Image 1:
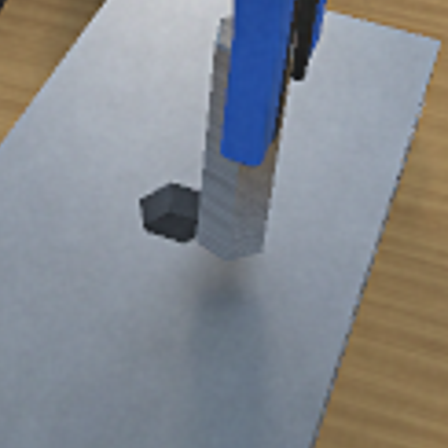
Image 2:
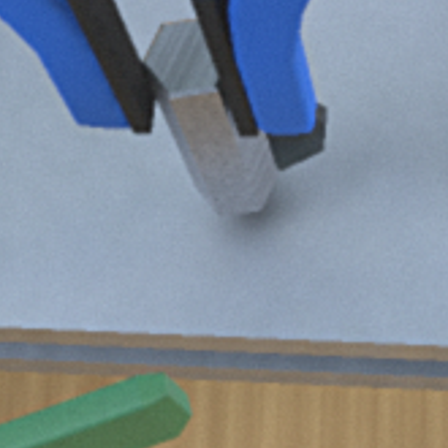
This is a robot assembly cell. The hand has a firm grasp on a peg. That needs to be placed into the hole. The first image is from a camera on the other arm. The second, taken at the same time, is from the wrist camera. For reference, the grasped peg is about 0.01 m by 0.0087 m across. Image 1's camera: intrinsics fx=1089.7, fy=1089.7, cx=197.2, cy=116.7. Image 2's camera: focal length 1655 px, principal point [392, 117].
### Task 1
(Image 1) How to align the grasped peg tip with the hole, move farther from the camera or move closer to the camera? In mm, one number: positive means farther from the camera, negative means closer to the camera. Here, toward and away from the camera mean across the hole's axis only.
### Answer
6.8
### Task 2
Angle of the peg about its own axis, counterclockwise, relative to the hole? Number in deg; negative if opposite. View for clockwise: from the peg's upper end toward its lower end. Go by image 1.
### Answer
-18
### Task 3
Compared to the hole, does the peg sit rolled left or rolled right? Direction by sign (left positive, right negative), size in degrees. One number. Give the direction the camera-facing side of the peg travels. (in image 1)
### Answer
18
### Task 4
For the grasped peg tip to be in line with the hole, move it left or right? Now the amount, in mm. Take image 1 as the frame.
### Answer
7.5 mm left
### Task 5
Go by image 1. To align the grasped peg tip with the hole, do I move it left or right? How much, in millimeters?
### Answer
7.5 mm left
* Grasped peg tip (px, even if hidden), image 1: [231, 235]
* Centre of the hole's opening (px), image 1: [177, 212]
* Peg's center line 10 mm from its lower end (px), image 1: [237, 182]
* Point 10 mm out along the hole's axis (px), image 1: [181, 161]
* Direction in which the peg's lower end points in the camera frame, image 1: [-0.06, 0.73, 0.68]
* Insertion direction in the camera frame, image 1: [-0.06, 0.73, 0.68]
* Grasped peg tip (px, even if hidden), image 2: [237, 181]
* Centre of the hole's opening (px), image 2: [285, 128]
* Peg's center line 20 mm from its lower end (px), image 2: [210, 111]
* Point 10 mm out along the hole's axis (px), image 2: [275, 93]
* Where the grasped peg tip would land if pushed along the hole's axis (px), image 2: [242, 194]
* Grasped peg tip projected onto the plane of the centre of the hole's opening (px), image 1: [228, 255]
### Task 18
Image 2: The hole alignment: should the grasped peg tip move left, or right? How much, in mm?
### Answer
7.6 mm right
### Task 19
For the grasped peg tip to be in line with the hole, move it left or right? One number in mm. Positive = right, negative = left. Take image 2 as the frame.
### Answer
7.6
